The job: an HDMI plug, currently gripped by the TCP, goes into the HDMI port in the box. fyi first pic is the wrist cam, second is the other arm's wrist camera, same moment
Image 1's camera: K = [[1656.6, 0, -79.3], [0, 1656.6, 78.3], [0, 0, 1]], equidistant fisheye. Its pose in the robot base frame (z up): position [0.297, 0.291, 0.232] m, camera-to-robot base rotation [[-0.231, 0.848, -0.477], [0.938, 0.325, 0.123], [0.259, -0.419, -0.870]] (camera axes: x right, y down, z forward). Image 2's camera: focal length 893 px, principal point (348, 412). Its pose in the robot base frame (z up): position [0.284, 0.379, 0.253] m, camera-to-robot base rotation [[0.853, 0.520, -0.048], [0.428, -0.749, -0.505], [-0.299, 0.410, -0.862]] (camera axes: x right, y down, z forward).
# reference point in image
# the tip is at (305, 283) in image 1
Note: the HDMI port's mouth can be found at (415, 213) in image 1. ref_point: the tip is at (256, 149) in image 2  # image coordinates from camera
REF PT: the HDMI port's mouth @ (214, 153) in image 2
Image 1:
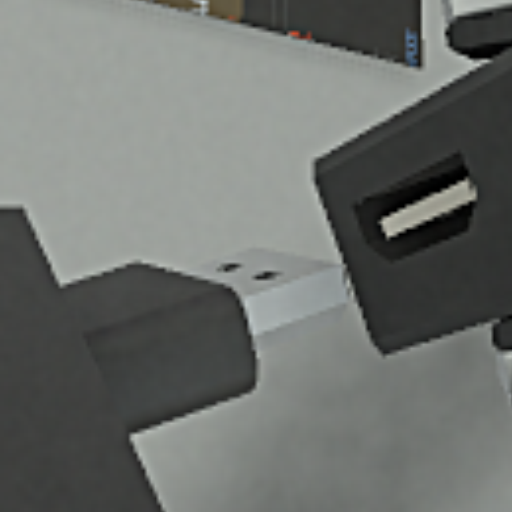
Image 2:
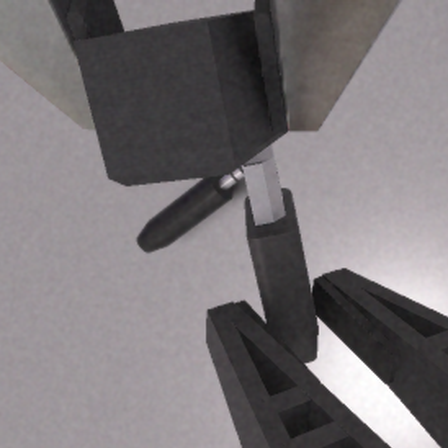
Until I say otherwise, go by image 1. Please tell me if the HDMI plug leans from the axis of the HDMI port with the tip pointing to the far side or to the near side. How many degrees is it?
near side, 6°
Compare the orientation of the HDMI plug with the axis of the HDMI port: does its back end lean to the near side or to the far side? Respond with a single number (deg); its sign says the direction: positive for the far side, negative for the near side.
6
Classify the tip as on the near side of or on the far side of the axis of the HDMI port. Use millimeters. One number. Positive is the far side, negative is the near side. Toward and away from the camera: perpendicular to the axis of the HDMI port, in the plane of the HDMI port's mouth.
13
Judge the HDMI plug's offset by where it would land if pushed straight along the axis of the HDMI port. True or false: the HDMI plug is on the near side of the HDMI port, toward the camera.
False
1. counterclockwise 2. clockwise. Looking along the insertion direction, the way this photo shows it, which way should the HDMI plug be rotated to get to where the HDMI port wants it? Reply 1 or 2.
1
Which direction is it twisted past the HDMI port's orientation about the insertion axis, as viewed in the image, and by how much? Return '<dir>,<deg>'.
clockwise,16
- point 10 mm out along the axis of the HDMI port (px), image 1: (294, 255)
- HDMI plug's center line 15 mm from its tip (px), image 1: (120, 346)
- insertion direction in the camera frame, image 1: [0.92, -0.23, 0.33]
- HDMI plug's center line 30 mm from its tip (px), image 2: (295, 333)
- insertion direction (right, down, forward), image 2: [-0.14, -0.89, -0.43]
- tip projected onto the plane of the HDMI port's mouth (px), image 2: (253, 134)
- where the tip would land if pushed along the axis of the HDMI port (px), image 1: (329, 274)
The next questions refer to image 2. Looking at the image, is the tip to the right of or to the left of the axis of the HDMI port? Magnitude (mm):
right, 6 mm
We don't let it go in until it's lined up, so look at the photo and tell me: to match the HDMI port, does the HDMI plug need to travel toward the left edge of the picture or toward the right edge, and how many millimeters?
Toward the left edge, 6 mm
